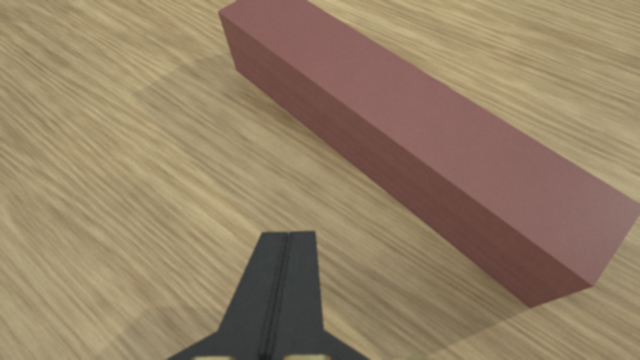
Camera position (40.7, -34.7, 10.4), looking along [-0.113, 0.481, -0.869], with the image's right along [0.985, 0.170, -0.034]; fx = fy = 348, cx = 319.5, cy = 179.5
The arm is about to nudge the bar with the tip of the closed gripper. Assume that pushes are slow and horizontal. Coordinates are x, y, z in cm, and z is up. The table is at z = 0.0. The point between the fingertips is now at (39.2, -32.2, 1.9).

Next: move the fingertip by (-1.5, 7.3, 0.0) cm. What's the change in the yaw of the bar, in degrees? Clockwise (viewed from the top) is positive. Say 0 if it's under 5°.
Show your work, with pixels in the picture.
The push goes from (290, 252) to (292, 49).
In the picture, it goes mostly up.
The center of mass is at (382, 119). Projected to the push's height, it's at (384, 107).
The push's line passes left of the center of mass.
Pushing up, left of the center of mass, turns it clockwise.
Answer: 13
